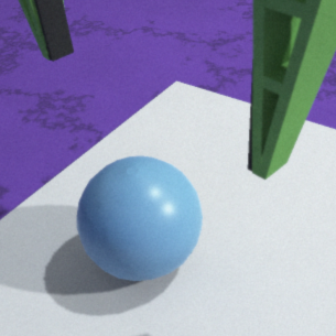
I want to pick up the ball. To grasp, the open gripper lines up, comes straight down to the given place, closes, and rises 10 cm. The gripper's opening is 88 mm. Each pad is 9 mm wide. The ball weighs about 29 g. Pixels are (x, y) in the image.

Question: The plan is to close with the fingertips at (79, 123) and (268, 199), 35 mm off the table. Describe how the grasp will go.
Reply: A finger catches its edge, and pushes it aside.
